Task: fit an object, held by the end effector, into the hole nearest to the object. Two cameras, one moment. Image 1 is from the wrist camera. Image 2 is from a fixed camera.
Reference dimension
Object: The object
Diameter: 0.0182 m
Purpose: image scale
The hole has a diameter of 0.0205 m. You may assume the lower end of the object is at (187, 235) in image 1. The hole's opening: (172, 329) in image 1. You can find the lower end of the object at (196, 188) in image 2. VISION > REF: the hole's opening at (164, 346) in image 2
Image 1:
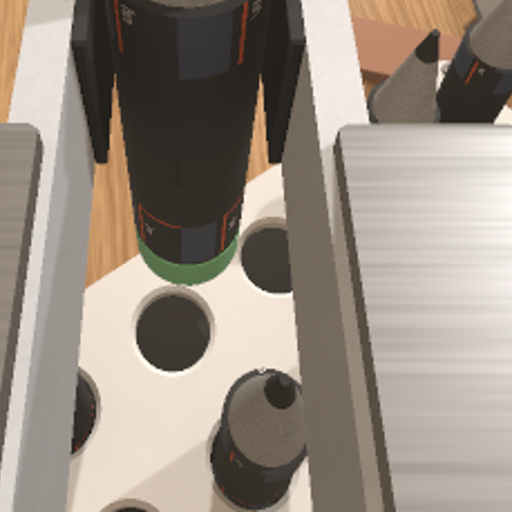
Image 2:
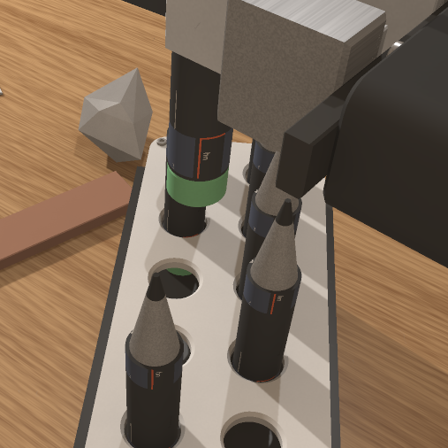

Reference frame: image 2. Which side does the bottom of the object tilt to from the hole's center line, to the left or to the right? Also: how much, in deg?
0°
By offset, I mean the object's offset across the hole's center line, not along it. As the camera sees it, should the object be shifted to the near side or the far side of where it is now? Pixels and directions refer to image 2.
the far side
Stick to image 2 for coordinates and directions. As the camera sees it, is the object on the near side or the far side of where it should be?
the near side
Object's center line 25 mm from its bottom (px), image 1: (187, 174)
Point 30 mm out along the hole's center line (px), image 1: (170, 292)
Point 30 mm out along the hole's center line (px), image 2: (166, 296)
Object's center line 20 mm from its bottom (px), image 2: (200, 136)
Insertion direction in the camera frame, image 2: [0.03, 0.67, 0.74]
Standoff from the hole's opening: 82.6 mm
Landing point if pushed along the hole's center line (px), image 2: (184, 349)
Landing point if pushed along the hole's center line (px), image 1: (187, 355)
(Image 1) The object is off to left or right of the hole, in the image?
Right
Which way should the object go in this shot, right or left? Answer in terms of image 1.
It should go left.
